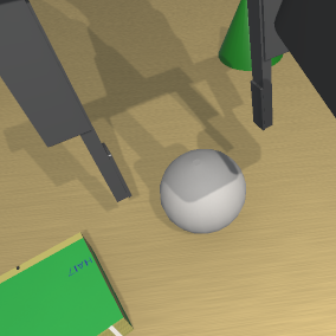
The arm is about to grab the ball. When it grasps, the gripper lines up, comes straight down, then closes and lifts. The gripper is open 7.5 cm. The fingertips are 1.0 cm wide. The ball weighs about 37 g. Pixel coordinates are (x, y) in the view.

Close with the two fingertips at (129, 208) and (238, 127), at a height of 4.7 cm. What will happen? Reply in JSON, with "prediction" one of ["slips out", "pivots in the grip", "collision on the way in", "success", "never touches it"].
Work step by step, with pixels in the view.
Way in: clear.
The fingers overlap it by 0.2 cm from their tips.
They meet a corner or a slope.
That's too steep for friction to hold.
Answer: {"prediction": "slips out"}
